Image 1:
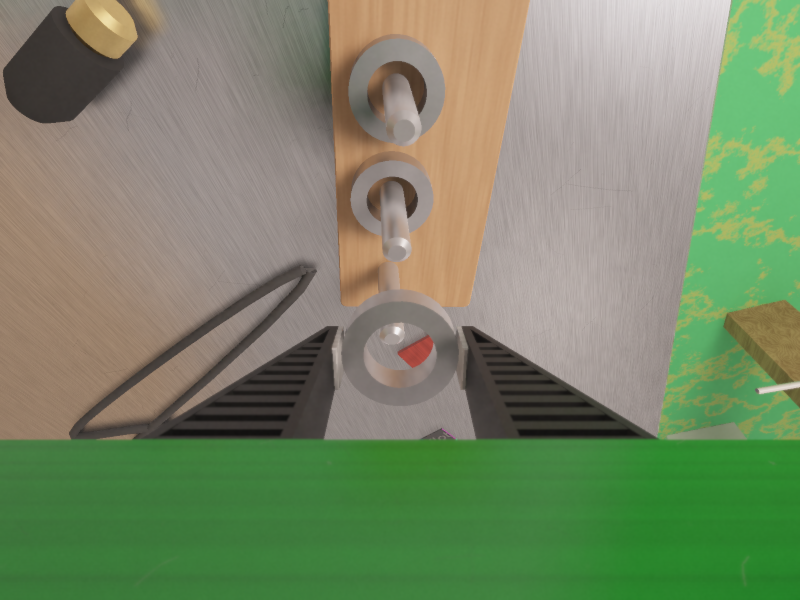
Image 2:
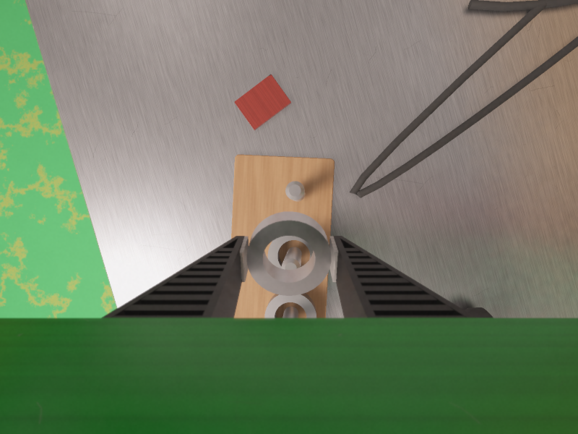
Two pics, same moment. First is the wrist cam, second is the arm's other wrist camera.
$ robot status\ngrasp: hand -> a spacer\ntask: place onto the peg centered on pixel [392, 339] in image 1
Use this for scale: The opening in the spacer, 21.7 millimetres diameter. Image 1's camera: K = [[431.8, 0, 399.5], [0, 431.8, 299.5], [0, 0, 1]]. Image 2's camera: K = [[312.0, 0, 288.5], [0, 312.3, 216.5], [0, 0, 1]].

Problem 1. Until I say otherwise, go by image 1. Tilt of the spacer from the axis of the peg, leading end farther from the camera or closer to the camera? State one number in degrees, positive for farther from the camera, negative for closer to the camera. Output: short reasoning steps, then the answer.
Leading end at (399,340)
10 mm back along its center line: (399,355)
If it were straight, that would be at (401,363)
The difference has a component of 7.3 px closer to the camera
At about 2.3 px/mm, that's 7.3 / 2.3 = 3.2 mm
Its rear end leans asin(3.2 / 10) = 19° that way, so its leading end points farther from the camera
=> +19
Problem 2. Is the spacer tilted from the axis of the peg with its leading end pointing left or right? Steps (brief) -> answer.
Leading end at (399,340)
10 mm back along its center line: (399,355)
If it were straight, that would be at (401,363)
The difference has a component of 1.3 px left
At about 3.33 px/mm, that's 1.3 / 3.33 = 0.4 mm
Its rear end leans asin(0.4 / 10) = 2° that way, so its leading end points right
=> Right
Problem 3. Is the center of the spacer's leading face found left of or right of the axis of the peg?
Right
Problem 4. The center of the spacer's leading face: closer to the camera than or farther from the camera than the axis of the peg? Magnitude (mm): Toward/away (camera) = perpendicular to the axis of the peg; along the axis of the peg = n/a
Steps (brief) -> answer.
Leading end at (399,340), peg at (392,339)
Gap along the axis ≈ 28.4 mm
Pushed straight on, it lands at (395,286)
Its miss has a component of 51.9 px closer to the camera
Scale that way ≈ 1.94 px/mm
Offset = 51.9 / 1.94 = 26.8 mm
=> 26.8 mm closer
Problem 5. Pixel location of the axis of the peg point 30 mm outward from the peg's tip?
(395,398)
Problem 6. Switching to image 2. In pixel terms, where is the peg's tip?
(294,190)
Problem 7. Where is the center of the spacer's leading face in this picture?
(289,248)
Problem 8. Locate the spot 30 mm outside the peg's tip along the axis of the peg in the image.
(292,187)
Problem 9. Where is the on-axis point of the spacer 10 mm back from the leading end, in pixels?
(289,259)
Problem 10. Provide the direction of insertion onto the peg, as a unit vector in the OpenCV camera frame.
[0.06, -0.04, 1.00]
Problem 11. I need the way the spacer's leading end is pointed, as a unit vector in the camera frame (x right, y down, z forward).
[0.00, -0.35, 0.94]
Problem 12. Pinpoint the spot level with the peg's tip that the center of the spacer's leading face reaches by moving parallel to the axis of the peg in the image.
(292,241)
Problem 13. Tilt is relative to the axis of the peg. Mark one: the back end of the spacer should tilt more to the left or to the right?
left
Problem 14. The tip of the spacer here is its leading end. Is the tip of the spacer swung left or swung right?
It's swung left.
